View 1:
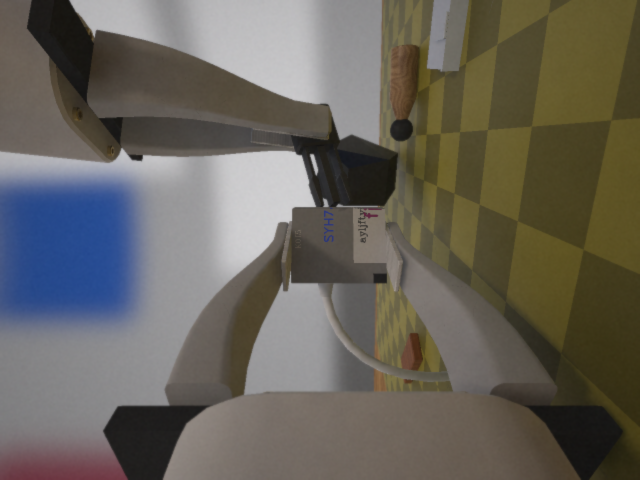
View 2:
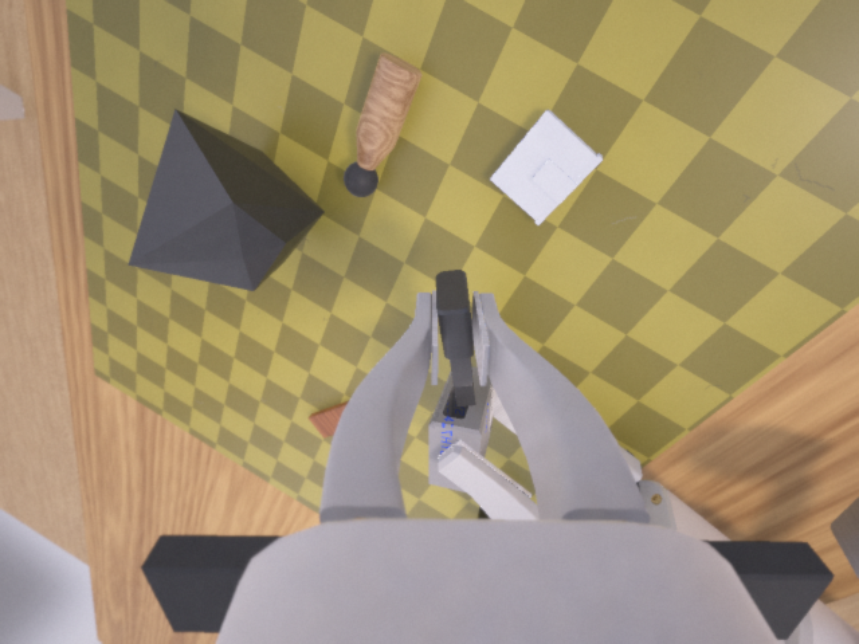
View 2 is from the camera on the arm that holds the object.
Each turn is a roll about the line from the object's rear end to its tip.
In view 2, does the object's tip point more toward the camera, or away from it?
Away
